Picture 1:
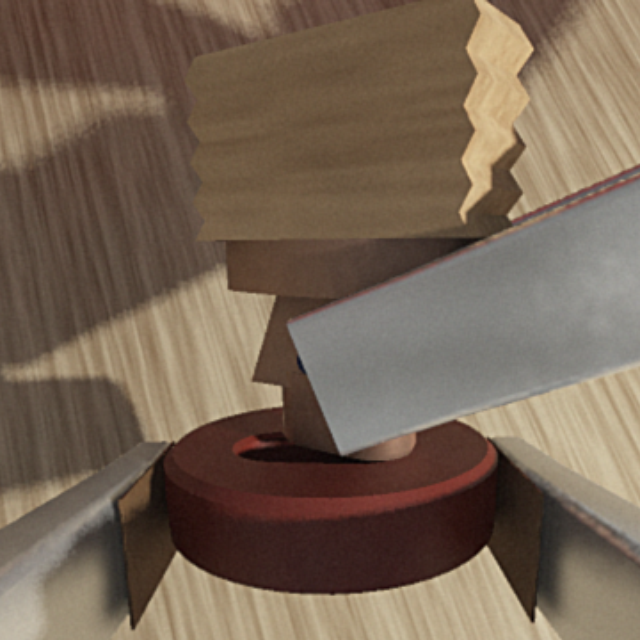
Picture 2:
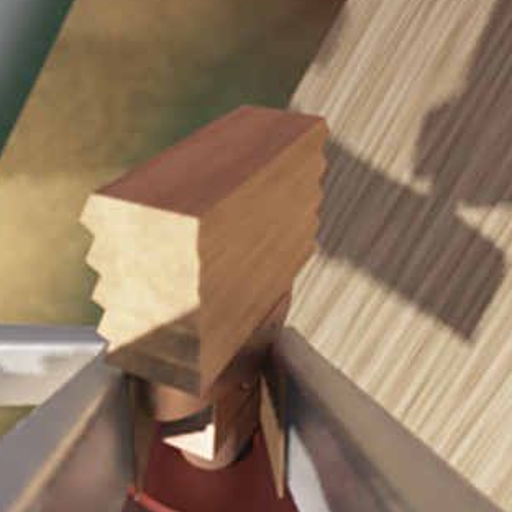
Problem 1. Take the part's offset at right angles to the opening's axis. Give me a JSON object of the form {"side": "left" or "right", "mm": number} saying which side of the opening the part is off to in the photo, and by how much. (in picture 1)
{"side": "right", "mm": 5}

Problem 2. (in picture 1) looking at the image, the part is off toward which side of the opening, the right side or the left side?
the right side

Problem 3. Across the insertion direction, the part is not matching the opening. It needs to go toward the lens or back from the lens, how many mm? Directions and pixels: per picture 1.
Toward the lens, 1 mm.
